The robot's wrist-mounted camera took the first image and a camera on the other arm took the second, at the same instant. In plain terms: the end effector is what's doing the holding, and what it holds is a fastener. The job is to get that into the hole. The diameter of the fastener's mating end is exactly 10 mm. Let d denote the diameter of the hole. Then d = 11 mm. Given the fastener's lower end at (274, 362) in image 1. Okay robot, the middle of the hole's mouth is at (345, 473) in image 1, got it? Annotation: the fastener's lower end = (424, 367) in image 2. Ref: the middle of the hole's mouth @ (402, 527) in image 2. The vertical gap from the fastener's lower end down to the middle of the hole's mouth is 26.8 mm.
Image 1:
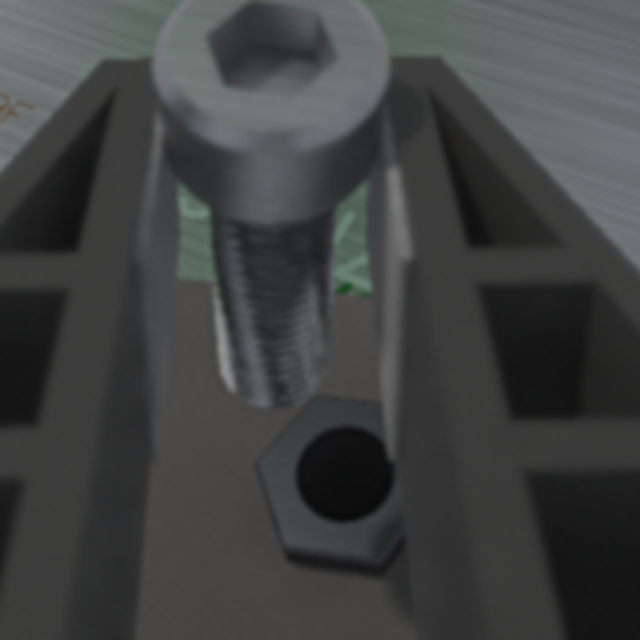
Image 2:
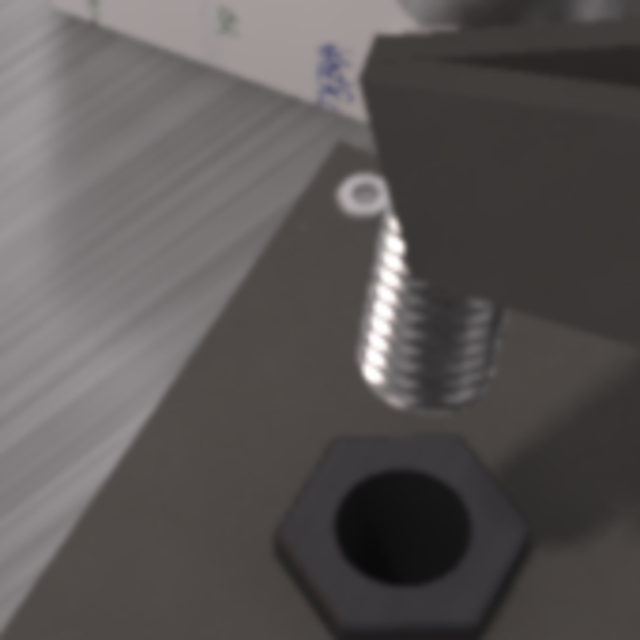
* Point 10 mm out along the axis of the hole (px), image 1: (333, 428)
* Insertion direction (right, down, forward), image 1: [0.14, 0.72, 0.68]
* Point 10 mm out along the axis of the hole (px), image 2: (405, 454)
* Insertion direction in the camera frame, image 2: [0.01, 0.71, 0.70]
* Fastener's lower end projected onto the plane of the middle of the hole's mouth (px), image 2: (415, 571)
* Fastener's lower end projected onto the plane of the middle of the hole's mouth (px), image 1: (312, 493)
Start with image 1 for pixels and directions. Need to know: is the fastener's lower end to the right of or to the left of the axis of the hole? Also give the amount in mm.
Left, 3.9 mm
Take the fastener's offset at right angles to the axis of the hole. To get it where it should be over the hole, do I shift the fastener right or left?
right
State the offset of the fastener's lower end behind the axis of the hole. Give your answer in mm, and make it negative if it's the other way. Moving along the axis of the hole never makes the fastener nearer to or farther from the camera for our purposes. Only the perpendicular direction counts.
-1.1
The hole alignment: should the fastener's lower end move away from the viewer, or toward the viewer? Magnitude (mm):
Away, 1.1 mm
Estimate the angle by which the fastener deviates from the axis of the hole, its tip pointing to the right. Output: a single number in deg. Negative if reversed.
-7
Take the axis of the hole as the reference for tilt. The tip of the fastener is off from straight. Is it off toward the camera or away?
away
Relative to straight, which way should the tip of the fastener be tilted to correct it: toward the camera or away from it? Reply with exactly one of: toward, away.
toward
